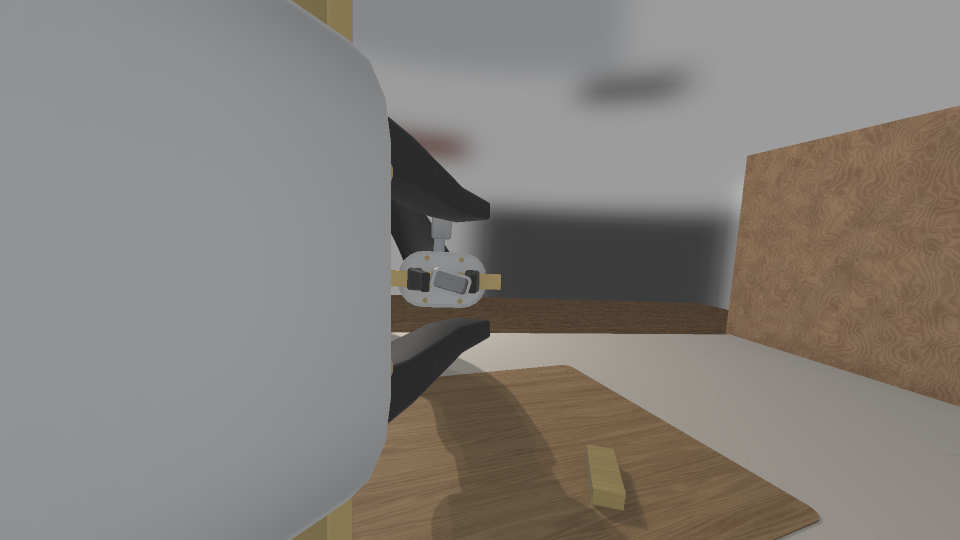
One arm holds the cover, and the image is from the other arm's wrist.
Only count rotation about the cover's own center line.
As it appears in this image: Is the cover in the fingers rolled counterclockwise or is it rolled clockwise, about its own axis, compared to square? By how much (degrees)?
15° clockwise
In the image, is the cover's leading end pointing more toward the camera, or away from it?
toward
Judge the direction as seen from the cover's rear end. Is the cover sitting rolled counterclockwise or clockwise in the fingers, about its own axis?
counterclockwise
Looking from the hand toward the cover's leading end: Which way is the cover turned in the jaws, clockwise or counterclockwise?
counterclockwise
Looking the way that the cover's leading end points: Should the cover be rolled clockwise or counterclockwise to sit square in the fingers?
clockwise
